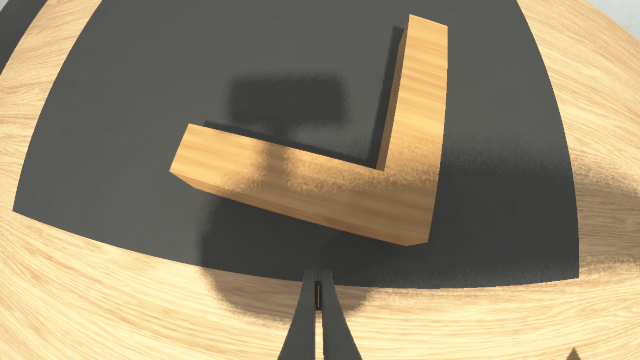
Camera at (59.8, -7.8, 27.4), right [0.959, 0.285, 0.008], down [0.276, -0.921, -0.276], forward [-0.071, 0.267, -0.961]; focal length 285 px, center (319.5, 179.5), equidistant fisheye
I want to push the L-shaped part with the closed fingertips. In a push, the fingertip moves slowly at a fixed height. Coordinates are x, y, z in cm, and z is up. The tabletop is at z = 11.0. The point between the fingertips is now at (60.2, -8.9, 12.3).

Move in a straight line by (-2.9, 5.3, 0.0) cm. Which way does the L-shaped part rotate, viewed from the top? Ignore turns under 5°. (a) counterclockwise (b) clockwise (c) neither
b

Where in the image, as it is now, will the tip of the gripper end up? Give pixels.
(295, 173)

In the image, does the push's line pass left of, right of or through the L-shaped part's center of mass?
Left of it

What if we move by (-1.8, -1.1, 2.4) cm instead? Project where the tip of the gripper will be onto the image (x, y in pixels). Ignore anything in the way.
(271, 298)
